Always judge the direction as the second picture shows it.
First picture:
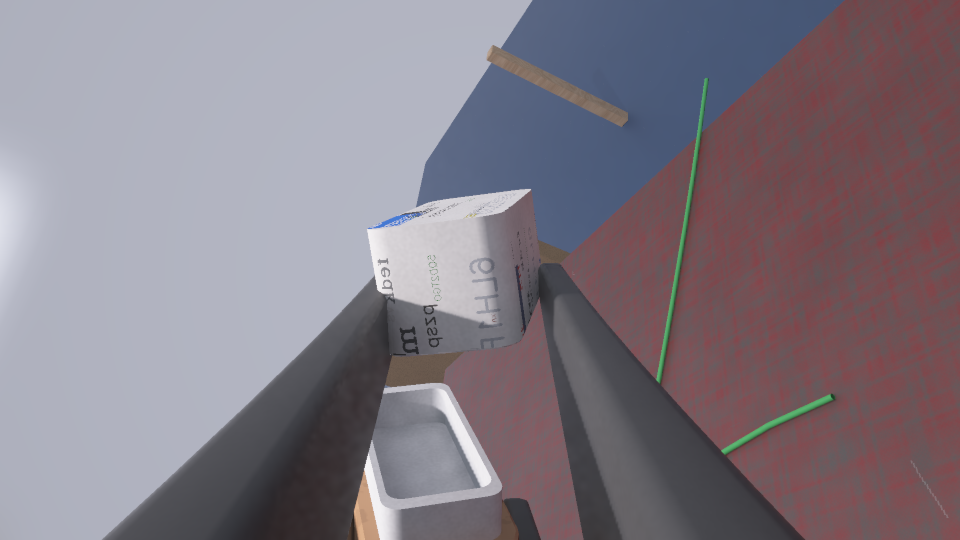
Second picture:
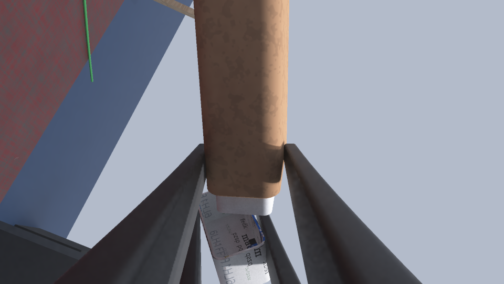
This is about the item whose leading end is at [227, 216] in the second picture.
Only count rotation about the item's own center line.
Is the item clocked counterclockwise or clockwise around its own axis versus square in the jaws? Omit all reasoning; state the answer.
counterclockwise
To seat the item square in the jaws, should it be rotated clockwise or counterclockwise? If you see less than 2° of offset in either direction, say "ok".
clockwise
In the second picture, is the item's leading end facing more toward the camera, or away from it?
toward
